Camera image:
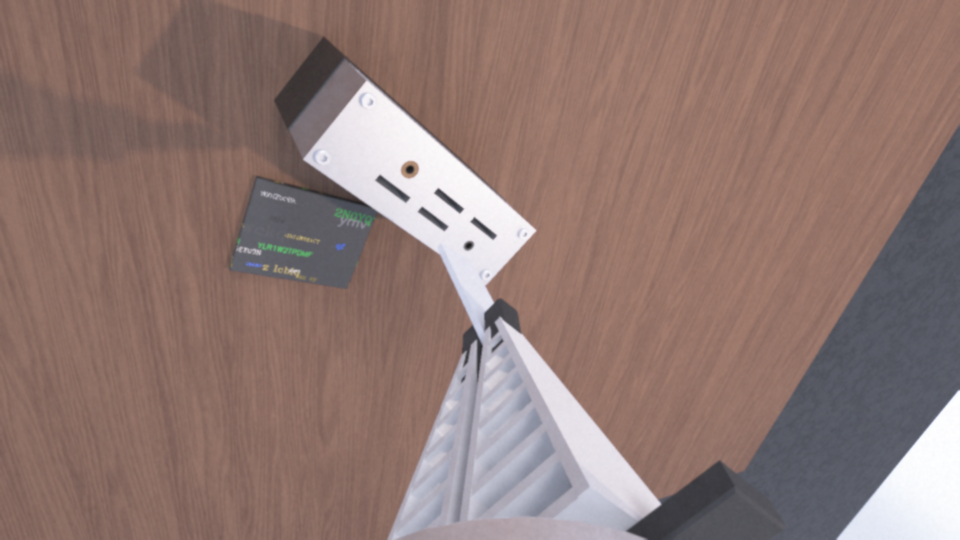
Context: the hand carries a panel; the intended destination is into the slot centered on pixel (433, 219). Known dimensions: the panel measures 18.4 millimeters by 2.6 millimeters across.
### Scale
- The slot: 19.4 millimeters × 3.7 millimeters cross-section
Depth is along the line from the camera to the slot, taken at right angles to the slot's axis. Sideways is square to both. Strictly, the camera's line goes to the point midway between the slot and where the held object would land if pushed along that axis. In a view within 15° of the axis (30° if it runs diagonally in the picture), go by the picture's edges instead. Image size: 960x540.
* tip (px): (454, 253)
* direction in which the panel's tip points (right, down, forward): [-0.31, -0.61, 0.73]
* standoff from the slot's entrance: 0.0352 m
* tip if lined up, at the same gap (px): (462, 255)
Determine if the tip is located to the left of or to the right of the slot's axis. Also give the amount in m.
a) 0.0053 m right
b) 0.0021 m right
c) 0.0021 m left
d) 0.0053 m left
c
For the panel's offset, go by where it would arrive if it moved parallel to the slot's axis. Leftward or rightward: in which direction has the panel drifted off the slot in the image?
Leftward
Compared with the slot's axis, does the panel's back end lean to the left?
yes
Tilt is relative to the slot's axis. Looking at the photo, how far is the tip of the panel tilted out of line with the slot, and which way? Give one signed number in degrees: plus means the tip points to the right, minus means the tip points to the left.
7°
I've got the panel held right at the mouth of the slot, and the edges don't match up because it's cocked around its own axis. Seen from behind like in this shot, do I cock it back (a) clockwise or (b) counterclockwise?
a
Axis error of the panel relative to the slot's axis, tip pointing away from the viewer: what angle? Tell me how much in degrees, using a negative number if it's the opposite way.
-1
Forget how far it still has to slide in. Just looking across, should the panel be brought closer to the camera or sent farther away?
farther away
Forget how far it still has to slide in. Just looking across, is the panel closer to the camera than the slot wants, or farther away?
closer
